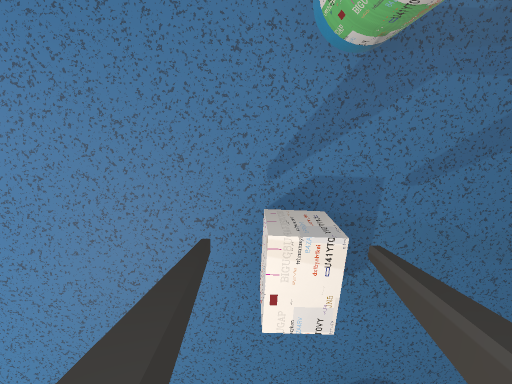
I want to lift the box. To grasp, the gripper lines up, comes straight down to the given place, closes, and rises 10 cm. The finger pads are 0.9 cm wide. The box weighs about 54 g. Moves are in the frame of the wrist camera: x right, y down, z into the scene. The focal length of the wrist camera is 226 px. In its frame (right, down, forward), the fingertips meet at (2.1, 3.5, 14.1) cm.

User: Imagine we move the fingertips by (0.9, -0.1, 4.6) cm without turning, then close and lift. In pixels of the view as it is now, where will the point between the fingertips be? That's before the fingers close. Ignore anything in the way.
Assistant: (292, 233)

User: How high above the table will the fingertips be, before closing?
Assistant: 1.5 cm

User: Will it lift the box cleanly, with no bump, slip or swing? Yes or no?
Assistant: Yes
